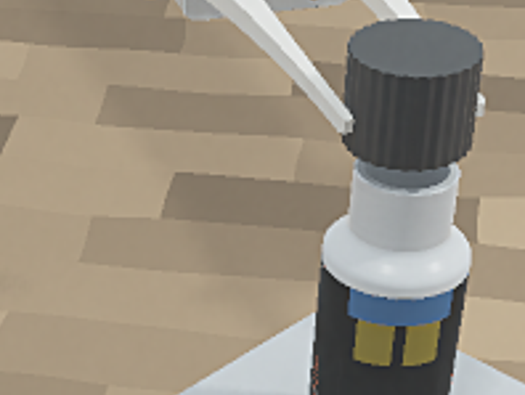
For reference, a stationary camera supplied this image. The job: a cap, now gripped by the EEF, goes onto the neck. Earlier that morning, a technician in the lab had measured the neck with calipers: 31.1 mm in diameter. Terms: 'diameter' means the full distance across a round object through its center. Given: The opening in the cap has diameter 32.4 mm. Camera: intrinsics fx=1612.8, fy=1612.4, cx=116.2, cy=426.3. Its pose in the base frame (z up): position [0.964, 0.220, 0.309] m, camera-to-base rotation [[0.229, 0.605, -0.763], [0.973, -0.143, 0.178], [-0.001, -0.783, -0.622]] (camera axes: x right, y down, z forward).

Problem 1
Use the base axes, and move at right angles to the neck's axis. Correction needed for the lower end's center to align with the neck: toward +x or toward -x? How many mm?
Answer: 1.0 mm +x
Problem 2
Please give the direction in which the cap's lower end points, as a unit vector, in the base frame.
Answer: [0.00, 0.02, -1.00]
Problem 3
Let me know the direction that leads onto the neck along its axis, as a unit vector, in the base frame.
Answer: [0.00, 0.00, -1.00]
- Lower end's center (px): (406, 139)
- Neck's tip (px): (406, 167)
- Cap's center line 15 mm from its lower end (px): (411, 92)
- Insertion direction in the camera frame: [0.00, 0.78, 0.62]
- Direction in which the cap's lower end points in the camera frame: [0.02, 0.78, 0.63]
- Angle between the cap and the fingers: 90°
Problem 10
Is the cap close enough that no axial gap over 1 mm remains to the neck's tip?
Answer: No
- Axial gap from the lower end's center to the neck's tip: 8.9 mm
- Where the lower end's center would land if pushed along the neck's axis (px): (403, 166)
